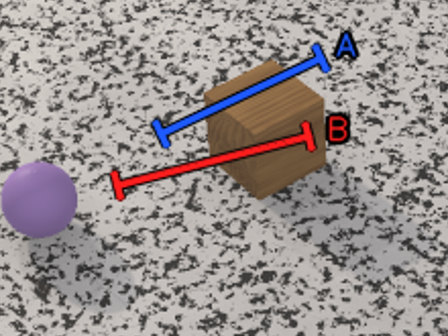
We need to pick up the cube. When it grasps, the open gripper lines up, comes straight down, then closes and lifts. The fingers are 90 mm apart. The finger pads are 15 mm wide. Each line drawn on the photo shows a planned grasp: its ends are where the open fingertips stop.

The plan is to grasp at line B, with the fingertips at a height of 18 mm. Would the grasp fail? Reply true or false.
true
